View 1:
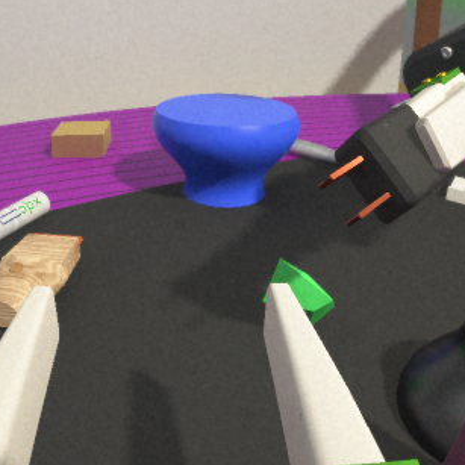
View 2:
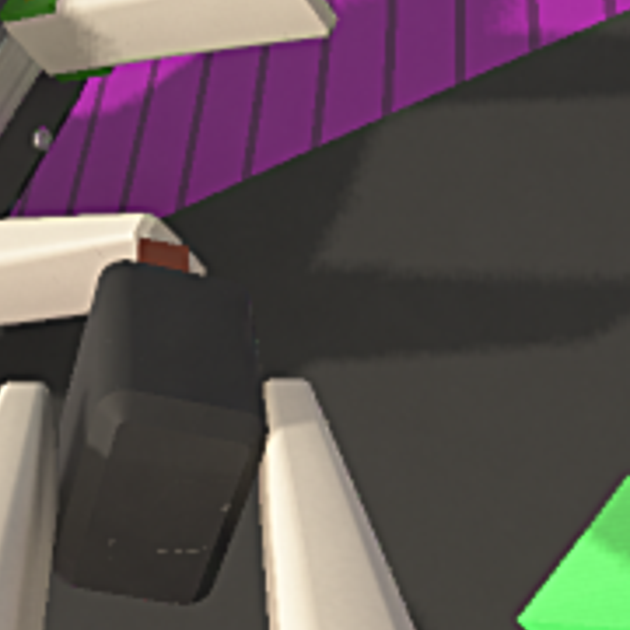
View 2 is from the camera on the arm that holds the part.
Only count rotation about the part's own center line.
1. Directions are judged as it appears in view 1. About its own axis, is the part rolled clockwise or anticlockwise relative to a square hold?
anticlockwise
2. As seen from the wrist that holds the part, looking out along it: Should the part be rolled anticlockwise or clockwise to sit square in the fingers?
anticlockwise
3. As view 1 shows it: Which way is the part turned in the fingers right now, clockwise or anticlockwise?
anticlockwise
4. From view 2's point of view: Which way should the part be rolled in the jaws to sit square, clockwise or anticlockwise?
anticlockwise
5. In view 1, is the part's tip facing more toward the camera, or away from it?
toward
